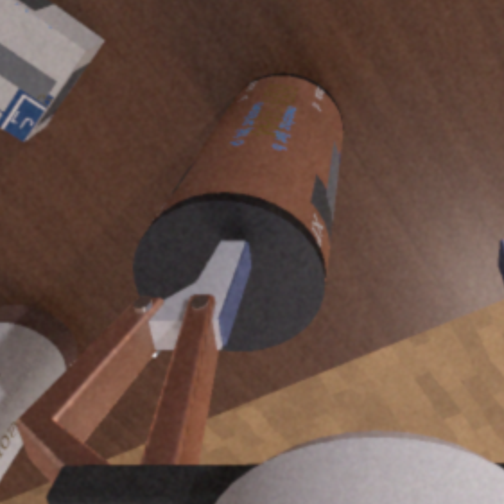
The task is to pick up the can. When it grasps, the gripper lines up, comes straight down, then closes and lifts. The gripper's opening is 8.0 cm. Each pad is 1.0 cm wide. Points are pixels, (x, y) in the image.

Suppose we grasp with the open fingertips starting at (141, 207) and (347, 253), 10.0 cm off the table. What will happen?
It's held firmly, and lifts cleanly.
